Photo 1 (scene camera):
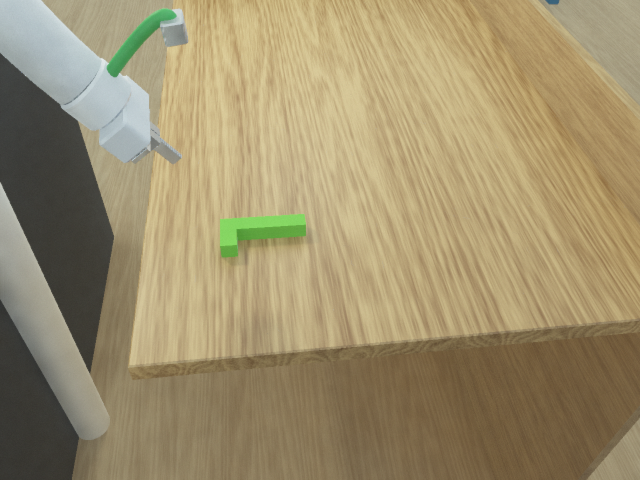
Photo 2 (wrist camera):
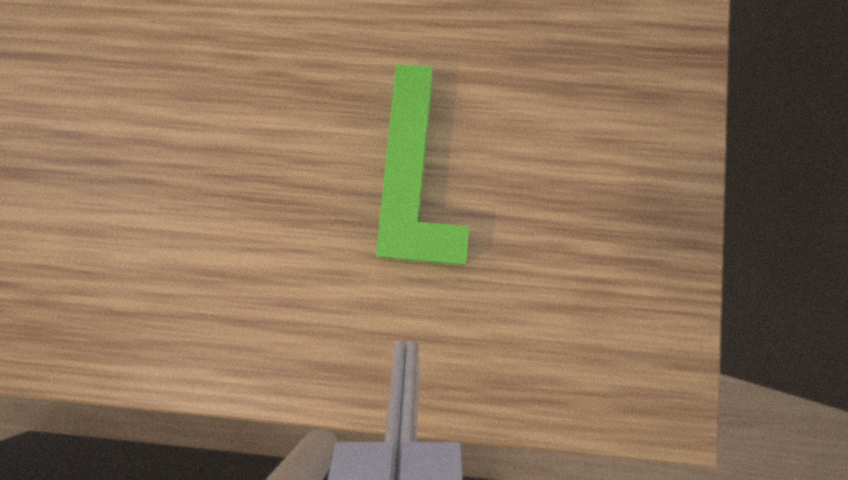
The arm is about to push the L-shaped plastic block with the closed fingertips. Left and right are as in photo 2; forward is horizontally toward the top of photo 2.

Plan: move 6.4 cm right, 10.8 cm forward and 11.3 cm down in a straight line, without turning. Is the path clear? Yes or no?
Yes
